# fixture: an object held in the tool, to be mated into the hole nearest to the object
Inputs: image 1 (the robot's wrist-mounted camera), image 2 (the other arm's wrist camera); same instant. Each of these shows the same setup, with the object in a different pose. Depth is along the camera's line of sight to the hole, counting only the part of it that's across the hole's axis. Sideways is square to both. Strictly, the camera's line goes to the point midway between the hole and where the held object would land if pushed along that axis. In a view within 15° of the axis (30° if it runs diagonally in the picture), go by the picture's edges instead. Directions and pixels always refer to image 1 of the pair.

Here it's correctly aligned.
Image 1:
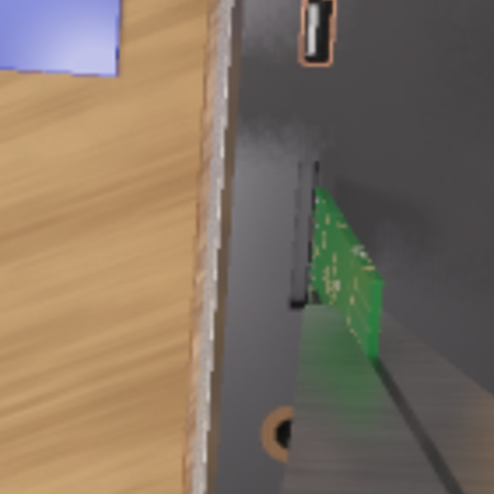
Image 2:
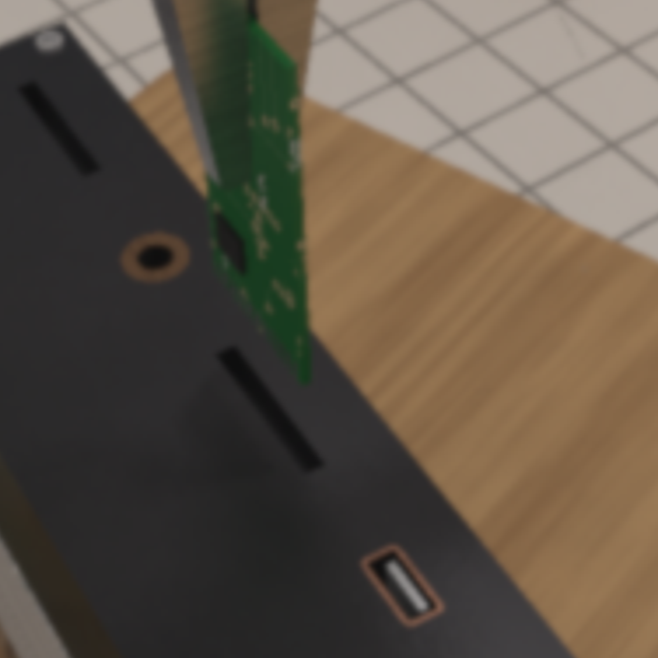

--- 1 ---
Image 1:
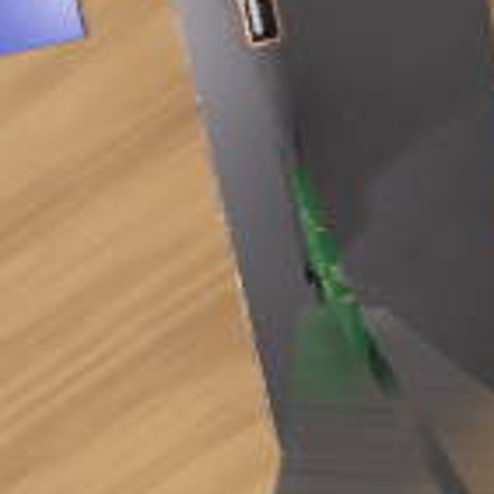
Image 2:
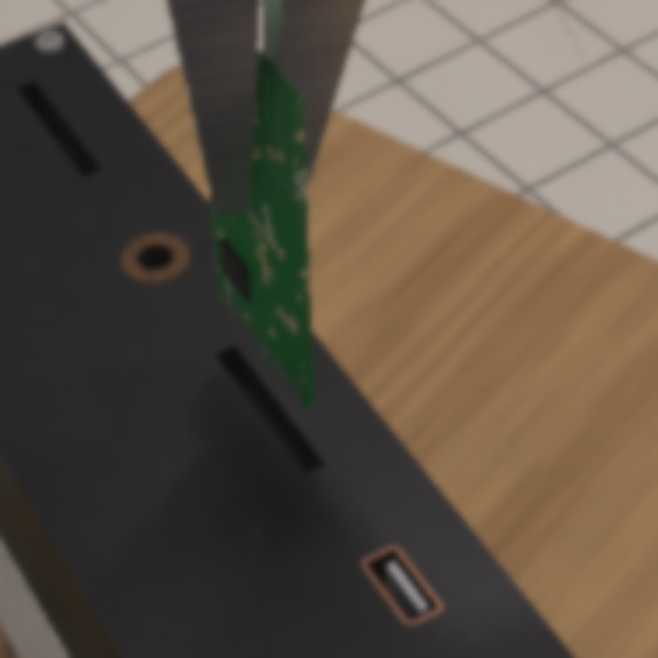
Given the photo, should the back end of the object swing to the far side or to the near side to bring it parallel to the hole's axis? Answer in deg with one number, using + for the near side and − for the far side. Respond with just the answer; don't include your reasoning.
0
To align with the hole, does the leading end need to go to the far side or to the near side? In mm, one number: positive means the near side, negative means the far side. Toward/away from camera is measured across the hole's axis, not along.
-0.2
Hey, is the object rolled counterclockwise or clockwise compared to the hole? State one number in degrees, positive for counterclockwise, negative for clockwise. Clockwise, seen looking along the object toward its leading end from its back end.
0
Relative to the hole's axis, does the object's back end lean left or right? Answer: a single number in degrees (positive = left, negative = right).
0
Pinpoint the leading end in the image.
[311, 238]
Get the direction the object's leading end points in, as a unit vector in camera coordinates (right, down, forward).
[-0.04, -0.27, 0.96]

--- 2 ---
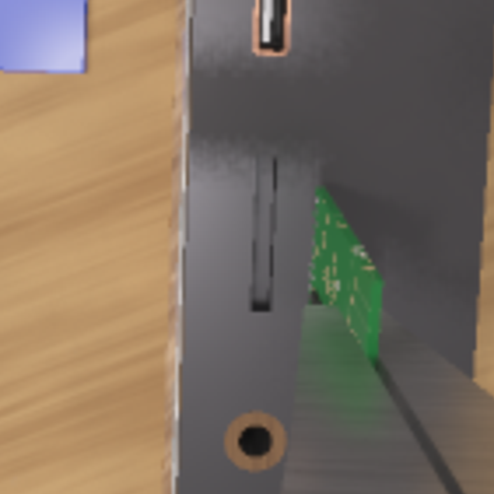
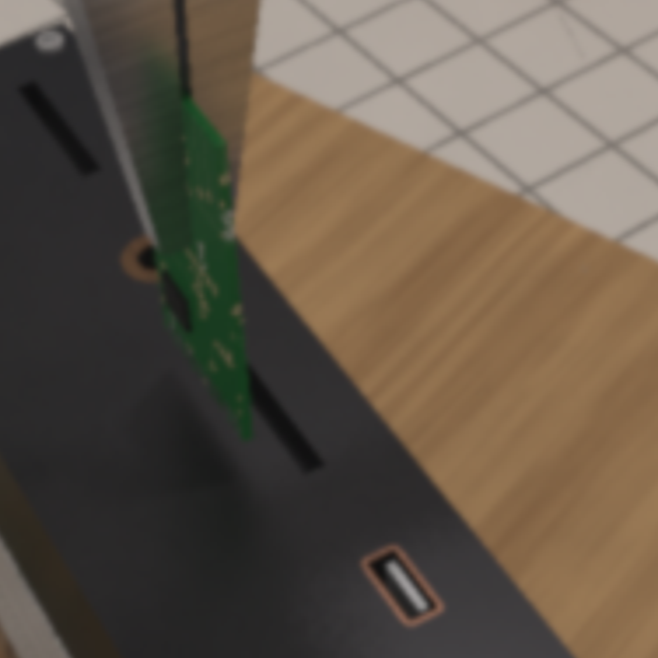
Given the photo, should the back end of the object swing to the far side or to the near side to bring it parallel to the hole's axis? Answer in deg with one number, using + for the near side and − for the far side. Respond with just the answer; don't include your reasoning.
0
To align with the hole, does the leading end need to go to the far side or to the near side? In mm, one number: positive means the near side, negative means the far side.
5.9
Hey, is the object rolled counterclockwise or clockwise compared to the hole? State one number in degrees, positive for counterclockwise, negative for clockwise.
-1
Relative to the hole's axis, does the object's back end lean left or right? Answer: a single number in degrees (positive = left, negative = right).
0
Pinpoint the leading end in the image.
[315, 262]
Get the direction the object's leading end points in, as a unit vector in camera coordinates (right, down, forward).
[-0.02, -0.12, 0.99]
